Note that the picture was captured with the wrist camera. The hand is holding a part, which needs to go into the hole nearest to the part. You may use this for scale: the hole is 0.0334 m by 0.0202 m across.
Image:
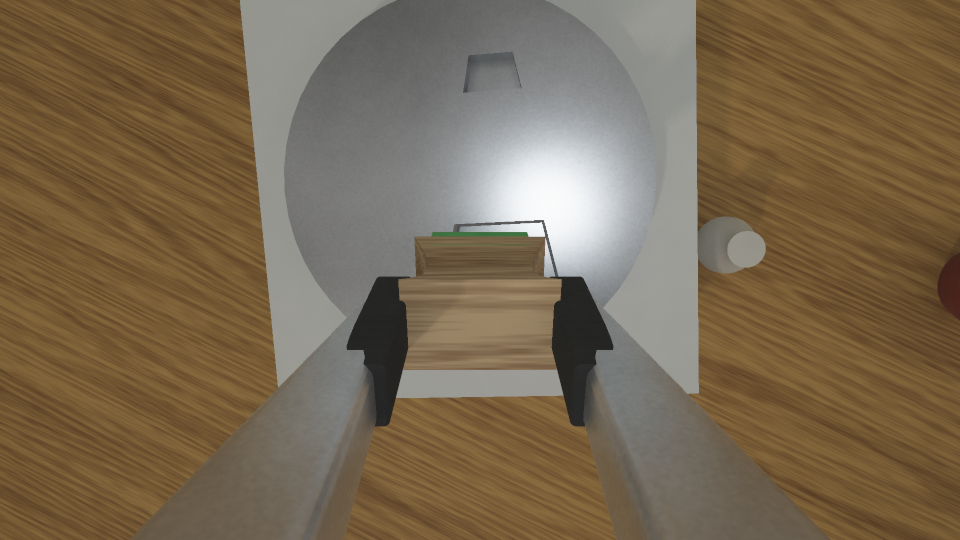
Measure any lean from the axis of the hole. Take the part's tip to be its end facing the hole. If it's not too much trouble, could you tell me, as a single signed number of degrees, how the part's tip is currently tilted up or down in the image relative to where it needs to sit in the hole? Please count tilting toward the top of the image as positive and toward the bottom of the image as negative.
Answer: +15°
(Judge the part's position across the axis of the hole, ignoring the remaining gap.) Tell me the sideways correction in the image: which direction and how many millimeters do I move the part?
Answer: Right, 3.4 mm
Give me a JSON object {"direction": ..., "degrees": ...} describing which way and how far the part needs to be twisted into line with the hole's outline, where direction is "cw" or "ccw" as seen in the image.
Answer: {"direction": "ccw", "degrees": 4}
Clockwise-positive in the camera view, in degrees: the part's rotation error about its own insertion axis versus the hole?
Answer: 4°
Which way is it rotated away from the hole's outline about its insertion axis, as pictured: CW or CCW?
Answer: CW
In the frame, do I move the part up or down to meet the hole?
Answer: down
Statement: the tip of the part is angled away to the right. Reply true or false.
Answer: false
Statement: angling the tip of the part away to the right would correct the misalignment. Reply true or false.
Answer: true
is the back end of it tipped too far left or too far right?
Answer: right
